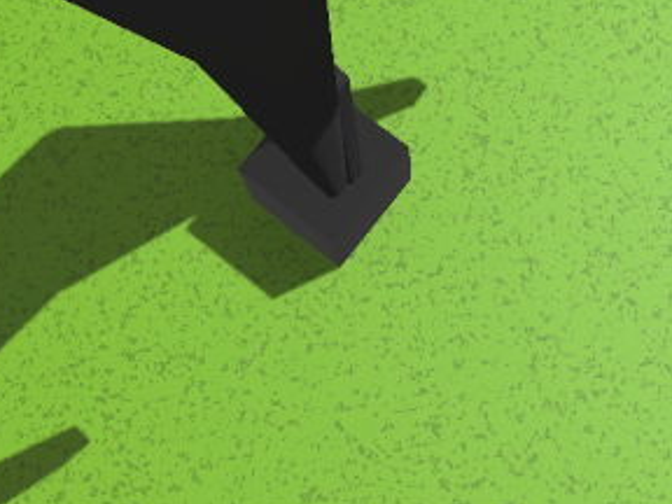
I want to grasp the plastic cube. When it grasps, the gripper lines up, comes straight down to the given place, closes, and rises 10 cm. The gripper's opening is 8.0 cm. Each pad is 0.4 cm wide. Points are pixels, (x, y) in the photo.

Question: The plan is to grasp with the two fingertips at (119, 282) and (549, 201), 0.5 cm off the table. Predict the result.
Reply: A finger catches its edge, and pushes it aside.
